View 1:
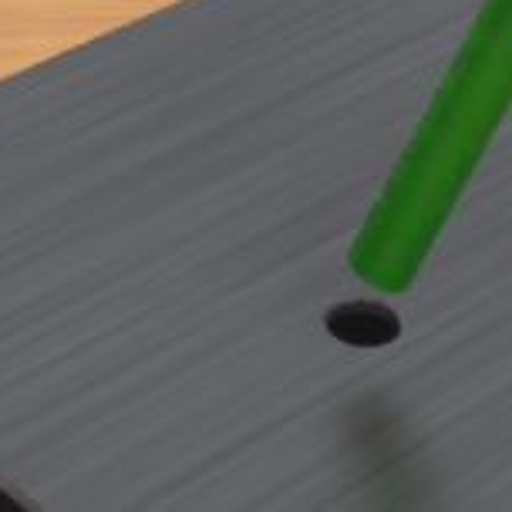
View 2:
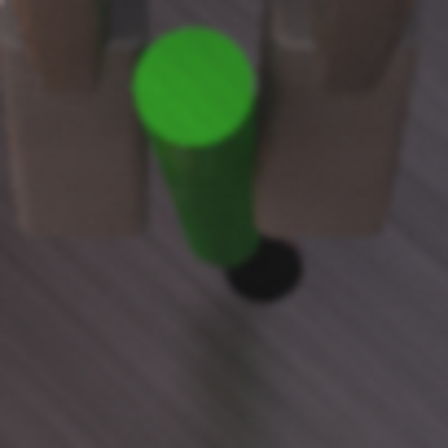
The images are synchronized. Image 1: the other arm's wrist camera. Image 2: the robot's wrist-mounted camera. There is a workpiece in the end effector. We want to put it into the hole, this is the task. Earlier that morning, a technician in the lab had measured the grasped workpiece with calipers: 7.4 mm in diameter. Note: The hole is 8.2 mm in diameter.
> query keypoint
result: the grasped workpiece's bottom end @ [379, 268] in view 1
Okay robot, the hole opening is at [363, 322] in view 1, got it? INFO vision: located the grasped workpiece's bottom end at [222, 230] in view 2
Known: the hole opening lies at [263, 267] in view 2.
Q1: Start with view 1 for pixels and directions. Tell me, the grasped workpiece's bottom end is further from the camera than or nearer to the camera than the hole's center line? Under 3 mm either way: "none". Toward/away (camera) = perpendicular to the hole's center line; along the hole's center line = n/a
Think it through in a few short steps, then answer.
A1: View 1: lower end at [379, 268], hole at [363, 322]
View 2: lower end at [222, 230], hole at [263, 267]
Let g be the gap along the axis, d the offset away from view 1's camera, and s the offset to the right in view 1
s ≈ 1.2 mm
In view 1 it looks 5.7 mm out along the axis: 0.79 g + 0.61 d = 5.7
In view 2 it looks -3.8 mm across the axis (right is positive): 0.99 d - 0.13 s = -3.8
Solving: g = 10.1 mm, d = -3.7 mm
=> Nearer
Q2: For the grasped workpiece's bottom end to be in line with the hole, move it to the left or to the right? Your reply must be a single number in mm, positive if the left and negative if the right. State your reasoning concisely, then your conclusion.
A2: Lower end at [379, 268], hole at [363, 322]
Gap along the axis ≈ 10.1 mm
Pushed straight in, it lands at [372, 344]
Its miss has a component of 10.6 px to the right
Scale that way ≈ 9.18 px/mm
Offset = 10.6 / 9.18 = 1.2 mm
=> 1.2
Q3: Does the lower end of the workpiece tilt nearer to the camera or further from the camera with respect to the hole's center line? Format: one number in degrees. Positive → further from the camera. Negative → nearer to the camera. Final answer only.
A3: -3
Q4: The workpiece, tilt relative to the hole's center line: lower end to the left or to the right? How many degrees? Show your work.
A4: Lower end at [379, 268]
30 mm back along its center line: [500, 47]
If it were straight, that would be at [401, 29]
The difference has a component of 101.4 px to the right
At about 9.72 px/mm, that's 101.4 / 9.72 = 10.4 mm
Its tail end leans asin(10.4 / 30) = 20° that way, so its lower end points to the left
=> Left, 20 degrees
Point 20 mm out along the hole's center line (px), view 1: [377, 170]
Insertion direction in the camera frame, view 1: [-0.07, 0.91, 0.40]
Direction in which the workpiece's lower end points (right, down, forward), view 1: [-0.41, 0.84, 0.34]
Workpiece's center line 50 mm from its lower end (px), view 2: [206, 147]
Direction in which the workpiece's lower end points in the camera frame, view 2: [0.06, 0.06, 1.00]
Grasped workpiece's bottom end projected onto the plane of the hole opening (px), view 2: [227, 275]
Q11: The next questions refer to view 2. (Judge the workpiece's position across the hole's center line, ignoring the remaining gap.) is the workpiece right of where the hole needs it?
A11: no
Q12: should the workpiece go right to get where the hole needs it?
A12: yes
